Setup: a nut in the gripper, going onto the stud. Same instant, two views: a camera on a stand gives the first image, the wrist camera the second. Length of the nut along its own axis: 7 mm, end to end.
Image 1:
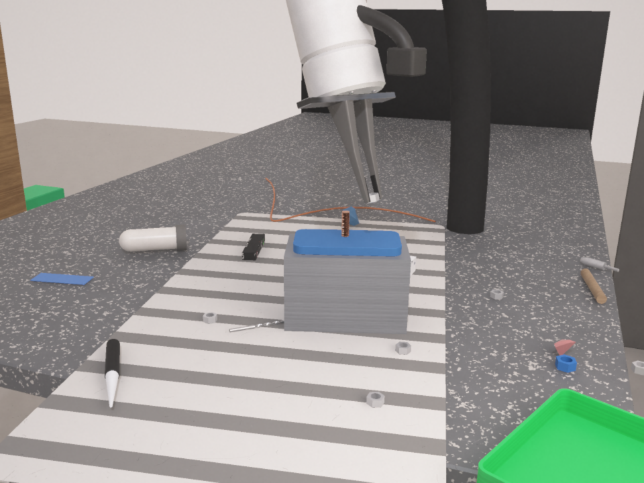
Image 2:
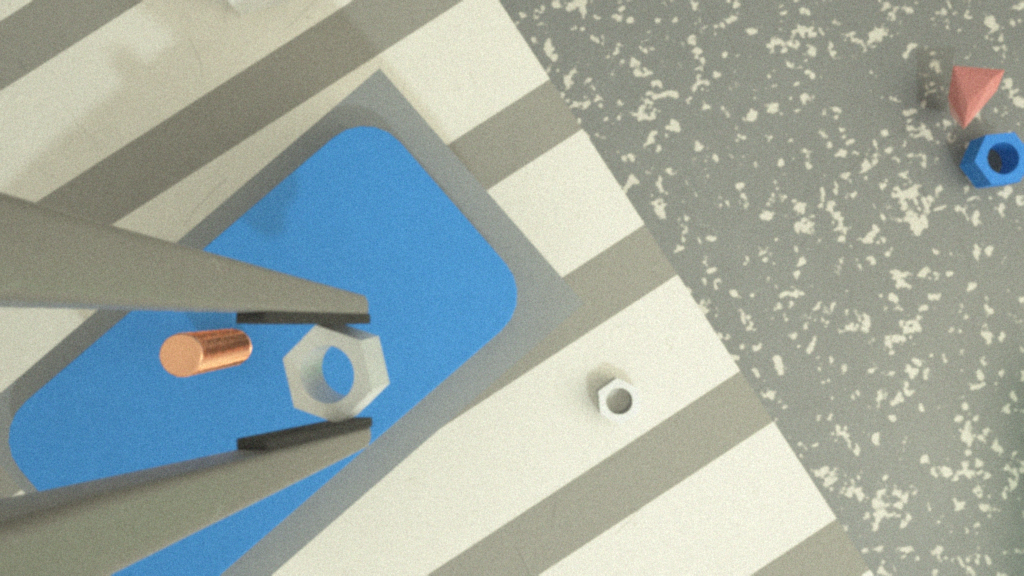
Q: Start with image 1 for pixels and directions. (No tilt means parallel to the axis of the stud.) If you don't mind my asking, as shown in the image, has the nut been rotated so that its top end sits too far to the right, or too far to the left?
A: Its top end sits 12° too far to the left.
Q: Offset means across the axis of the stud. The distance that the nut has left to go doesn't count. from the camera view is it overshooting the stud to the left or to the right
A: to the right
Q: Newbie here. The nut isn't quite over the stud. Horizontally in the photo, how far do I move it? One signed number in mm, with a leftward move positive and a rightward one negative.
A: +25 mm
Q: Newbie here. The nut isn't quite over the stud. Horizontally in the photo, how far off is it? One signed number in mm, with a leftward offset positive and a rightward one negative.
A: -25 mm
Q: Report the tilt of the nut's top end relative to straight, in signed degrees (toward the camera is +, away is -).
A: -6°
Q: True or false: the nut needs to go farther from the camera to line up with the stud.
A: True
